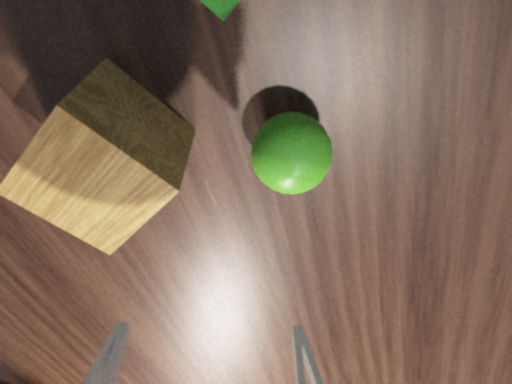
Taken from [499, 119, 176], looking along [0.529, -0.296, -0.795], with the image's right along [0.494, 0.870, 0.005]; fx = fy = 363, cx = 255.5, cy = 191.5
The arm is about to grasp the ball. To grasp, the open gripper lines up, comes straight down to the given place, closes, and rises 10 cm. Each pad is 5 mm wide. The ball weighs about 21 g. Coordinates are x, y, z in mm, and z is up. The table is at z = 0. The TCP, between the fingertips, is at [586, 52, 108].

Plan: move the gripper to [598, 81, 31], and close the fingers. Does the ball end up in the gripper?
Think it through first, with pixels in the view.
Open fingertips: [231, 181] and [340, 184]
Their height above the table: 31 mm
Way in: clear.
The fingers overlap it by 8 mm from their tips.
They meet a corner or a slope.
That's too steep for friction to hold.
Answer: No.

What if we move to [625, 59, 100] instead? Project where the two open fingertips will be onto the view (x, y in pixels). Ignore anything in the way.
[213, 352] and [347, 355]

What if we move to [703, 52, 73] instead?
[283, 372] and [375, 374]

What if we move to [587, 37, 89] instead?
[112, 296] and [253, 299]

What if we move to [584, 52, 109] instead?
[122, 326] and [288, 329]

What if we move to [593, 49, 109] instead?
[132, 342] and [291, 345]

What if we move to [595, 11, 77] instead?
[90, 300] and [212, 303]

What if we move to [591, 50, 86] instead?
[149, 284] and [288, 287]
